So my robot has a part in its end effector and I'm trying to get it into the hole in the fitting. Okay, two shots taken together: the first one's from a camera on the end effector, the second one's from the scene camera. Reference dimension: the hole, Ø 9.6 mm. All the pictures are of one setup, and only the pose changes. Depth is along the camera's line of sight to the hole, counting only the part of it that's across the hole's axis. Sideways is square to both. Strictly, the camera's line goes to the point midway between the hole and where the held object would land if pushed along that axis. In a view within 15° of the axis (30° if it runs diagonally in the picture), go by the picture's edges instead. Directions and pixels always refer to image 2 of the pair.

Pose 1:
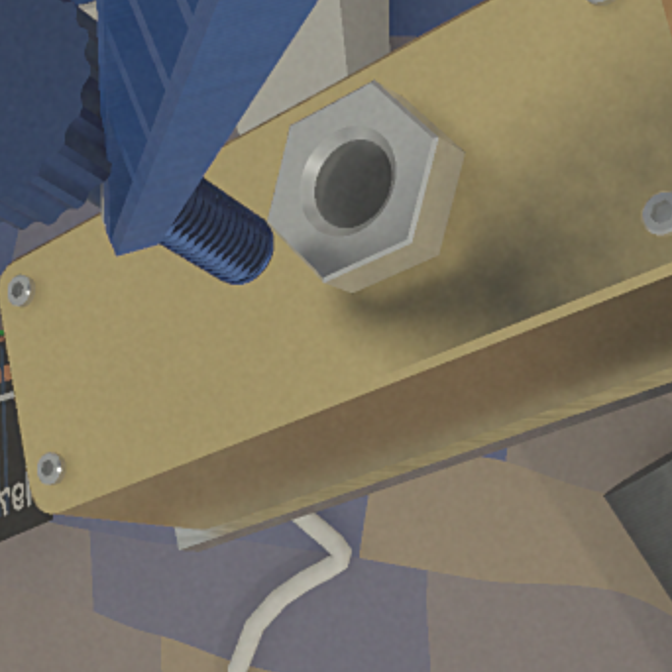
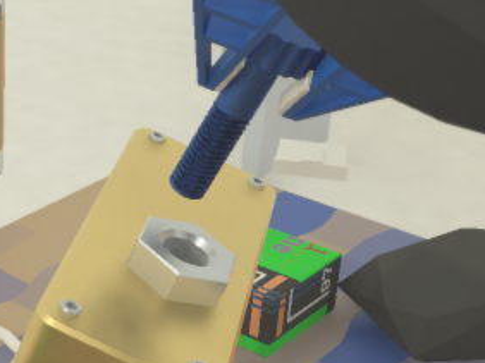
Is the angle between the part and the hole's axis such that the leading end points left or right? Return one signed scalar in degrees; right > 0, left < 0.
-5

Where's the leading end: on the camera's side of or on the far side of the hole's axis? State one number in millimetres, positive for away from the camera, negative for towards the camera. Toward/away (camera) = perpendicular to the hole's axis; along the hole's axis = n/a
10.1
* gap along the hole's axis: 6.5 mm

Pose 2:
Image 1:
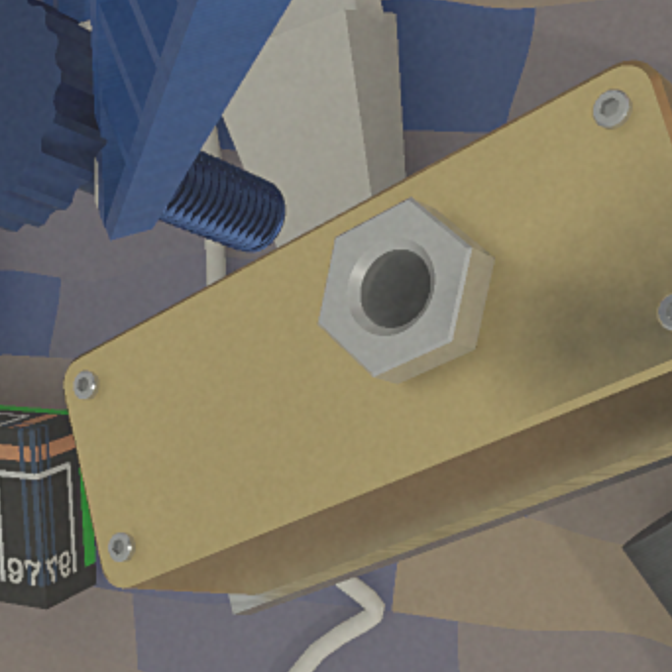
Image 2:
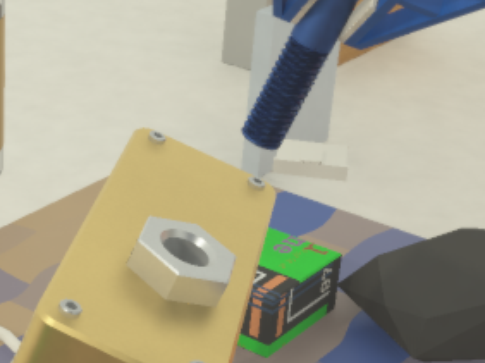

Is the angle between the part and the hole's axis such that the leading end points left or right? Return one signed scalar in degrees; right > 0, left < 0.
-1
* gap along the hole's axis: 26.4 mm

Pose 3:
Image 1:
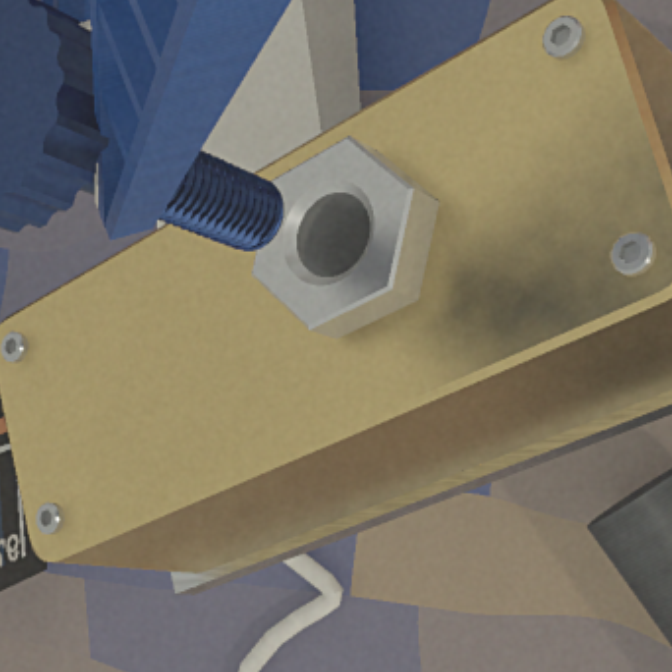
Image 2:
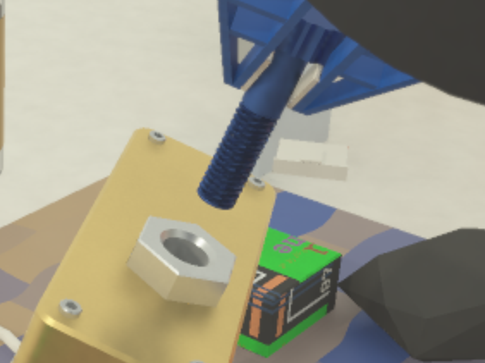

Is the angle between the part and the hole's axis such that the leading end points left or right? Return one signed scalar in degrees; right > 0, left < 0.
0

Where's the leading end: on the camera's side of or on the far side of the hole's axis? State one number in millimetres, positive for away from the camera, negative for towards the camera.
2.4
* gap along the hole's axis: 10.7 mm

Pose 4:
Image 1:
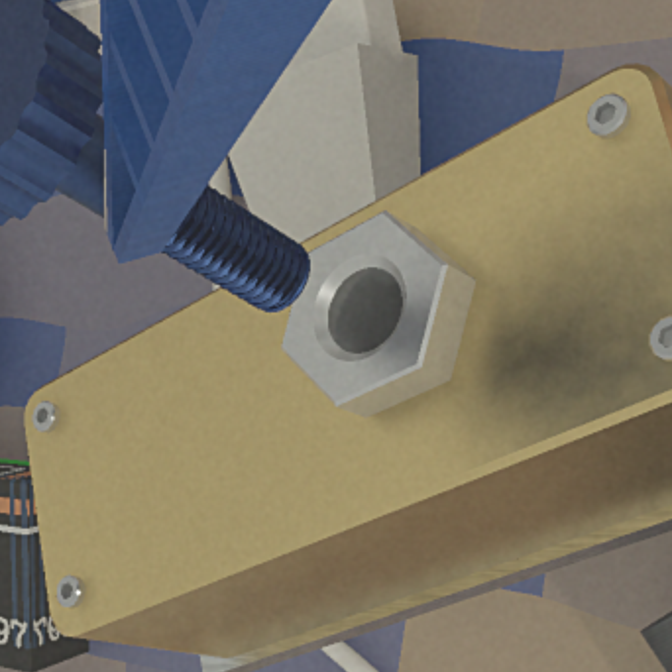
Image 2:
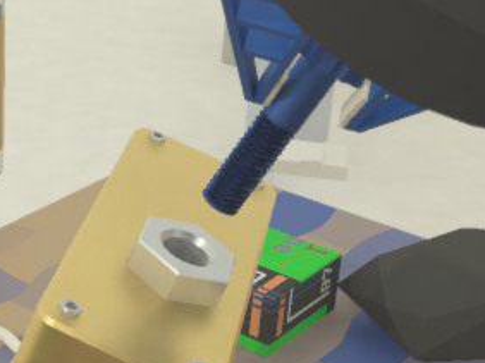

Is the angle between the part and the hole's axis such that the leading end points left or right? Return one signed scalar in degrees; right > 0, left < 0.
-9

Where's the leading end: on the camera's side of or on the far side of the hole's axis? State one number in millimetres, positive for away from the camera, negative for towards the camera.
2.4
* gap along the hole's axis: 10.3 mm

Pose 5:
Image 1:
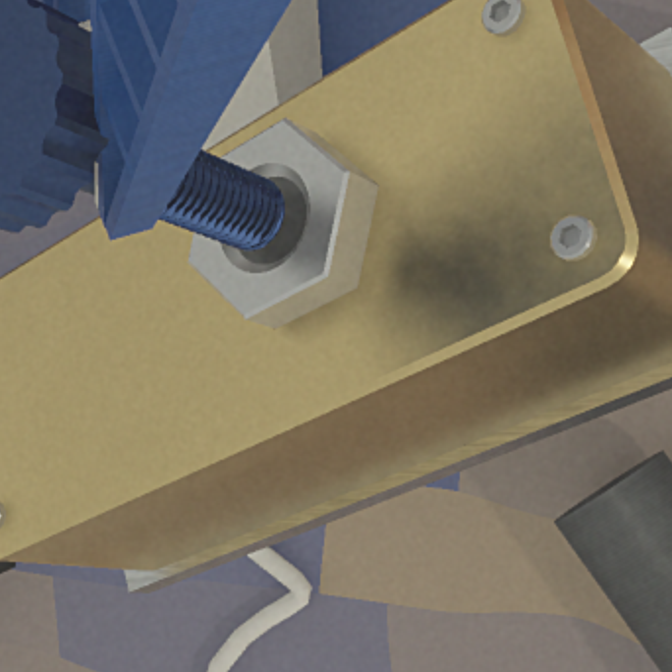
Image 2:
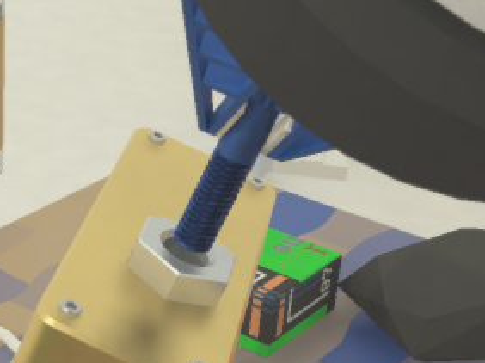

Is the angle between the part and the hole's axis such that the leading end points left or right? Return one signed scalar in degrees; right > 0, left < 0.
0

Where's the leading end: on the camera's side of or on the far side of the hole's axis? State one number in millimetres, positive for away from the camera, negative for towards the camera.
0.0
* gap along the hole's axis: 1.4 mm

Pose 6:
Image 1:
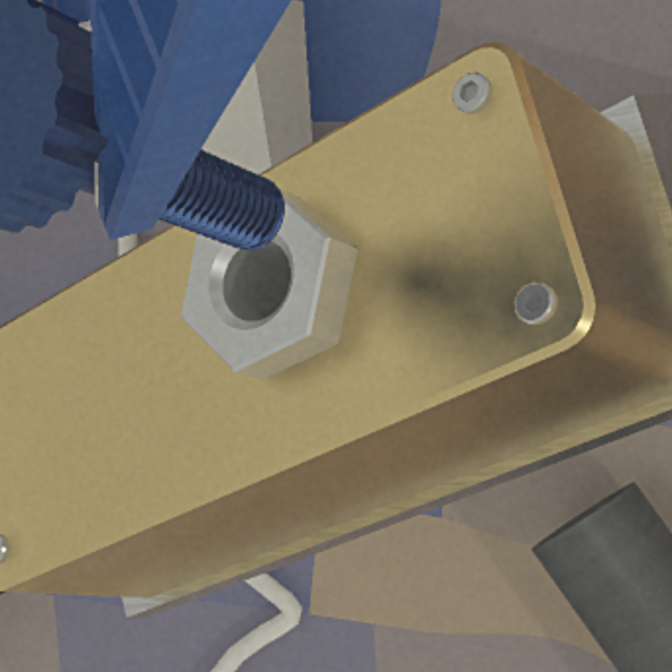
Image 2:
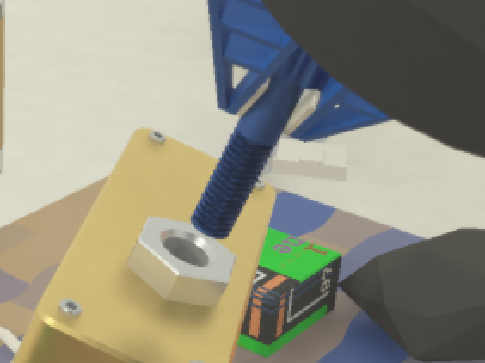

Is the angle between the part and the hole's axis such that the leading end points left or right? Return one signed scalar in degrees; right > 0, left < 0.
0

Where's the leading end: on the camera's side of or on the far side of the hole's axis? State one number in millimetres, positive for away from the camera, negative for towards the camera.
-8.3
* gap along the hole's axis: 10.2 mm
